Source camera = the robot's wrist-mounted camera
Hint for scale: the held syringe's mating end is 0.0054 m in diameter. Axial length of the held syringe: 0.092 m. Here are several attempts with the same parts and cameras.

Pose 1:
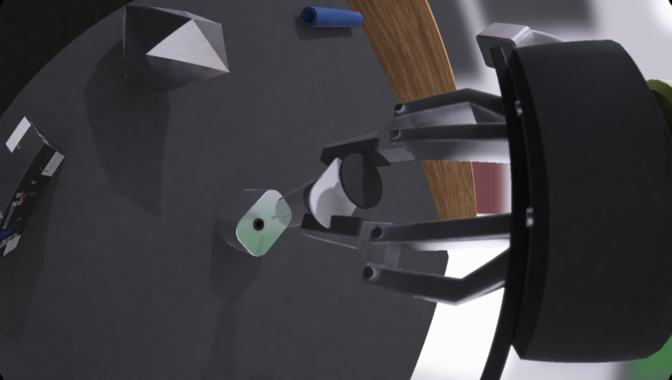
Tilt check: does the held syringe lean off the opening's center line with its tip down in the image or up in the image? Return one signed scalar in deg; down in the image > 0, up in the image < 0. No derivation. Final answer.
13
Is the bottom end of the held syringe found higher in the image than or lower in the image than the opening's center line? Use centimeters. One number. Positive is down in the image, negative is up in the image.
-0.7

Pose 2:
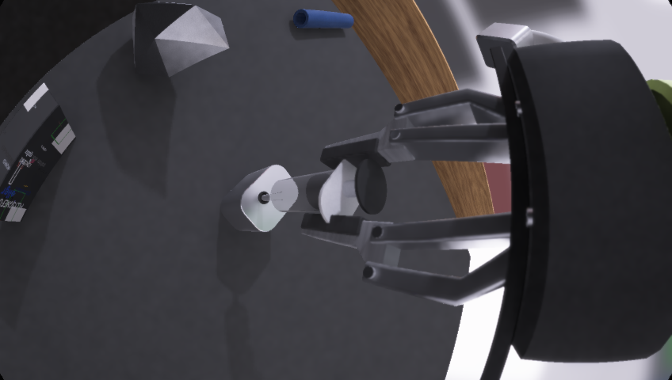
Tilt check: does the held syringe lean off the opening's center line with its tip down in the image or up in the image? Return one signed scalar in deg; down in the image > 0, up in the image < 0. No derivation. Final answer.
-3
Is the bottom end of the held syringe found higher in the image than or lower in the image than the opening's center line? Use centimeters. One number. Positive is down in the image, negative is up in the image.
0.0

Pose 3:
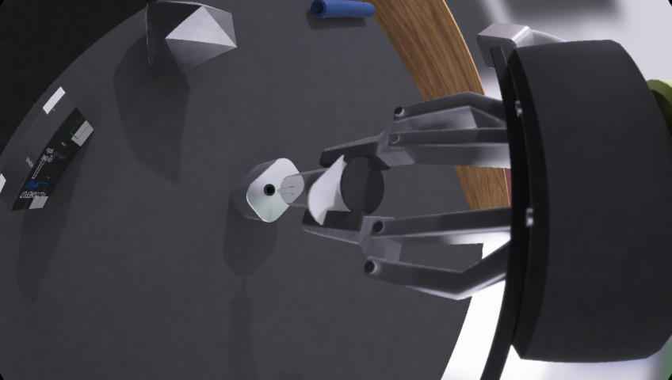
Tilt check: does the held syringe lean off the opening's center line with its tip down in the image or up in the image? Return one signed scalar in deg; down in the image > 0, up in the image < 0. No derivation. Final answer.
0
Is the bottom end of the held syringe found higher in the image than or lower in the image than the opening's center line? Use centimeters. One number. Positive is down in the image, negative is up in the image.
0.1

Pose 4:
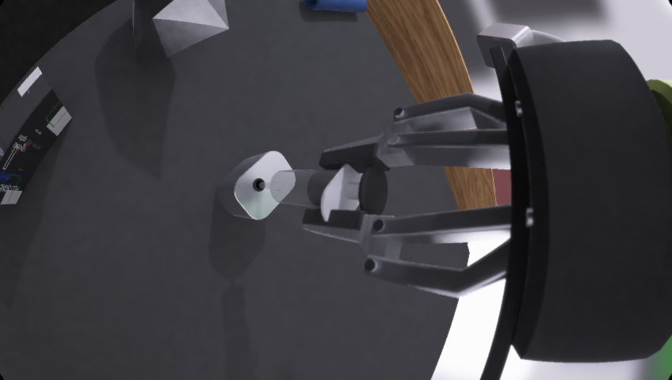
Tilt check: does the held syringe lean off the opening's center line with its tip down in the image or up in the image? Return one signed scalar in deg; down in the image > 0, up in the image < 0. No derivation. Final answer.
-5
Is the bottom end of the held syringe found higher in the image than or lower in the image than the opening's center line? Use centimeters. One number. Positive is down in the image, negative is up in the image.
0.1

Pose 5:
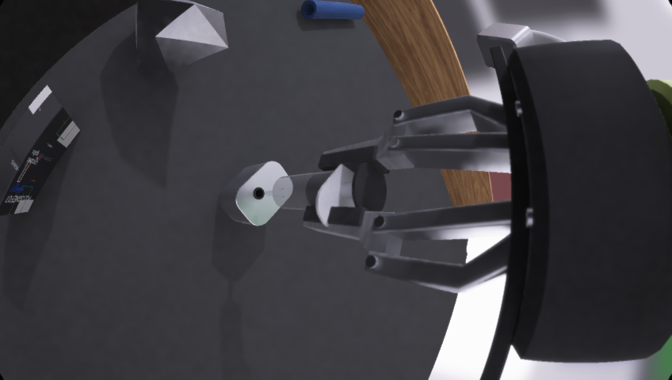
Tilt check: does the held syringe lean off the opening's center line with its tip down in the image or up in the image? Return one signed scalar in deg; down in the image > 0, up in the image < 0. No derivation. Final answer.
0
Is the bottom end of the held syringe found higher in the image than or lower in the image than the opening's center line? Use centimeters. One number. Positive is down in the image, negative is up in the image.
0.0

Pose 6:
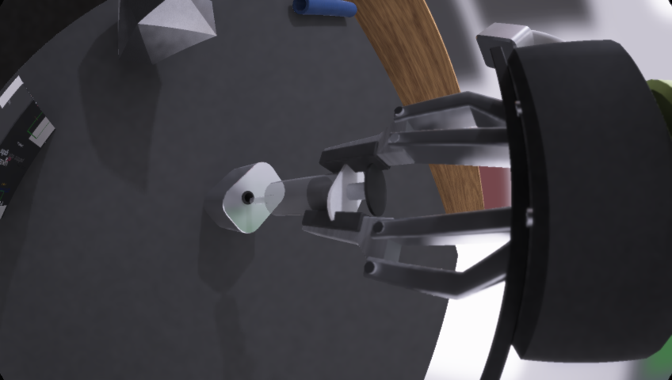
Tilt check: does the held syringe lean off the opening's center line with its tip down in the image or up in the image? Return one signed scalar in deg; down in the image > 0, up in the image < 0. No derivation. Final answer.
2
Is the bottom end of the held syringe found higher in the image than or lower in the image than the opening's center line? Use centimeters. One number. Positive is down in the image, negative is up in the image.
0.2

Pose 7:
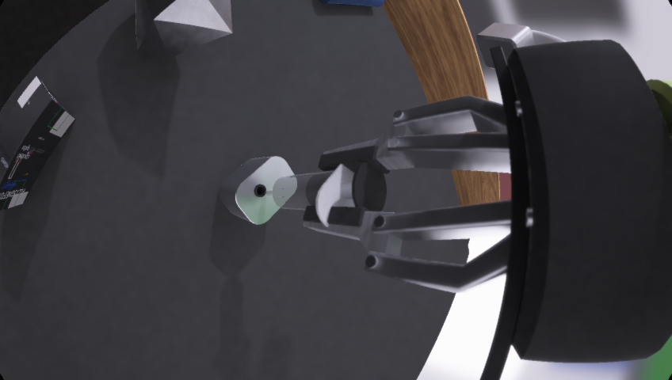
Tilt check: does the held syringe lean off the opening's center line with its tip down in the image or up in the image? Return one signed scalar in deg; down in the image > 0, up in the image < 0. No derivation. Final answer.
6
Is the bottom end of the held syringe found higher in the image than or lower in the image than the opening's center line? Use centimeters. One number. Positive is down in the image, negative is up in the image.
0.1

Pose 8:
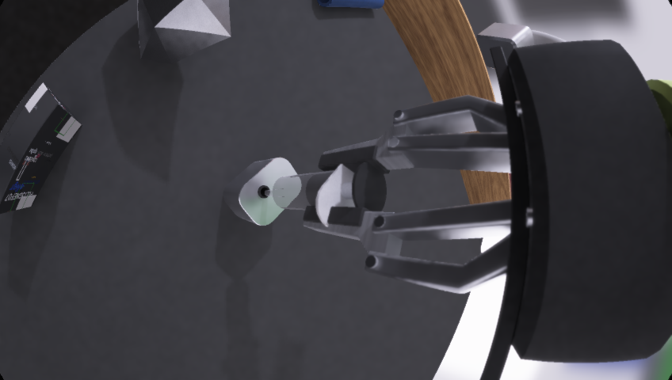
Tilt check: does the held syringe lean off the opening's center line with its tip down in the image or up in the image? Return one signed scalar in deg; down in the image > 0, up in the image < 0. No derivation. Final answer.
4
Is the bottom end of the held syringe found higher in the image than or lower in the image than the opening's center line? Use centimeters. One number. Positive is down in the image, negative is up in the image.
0.1
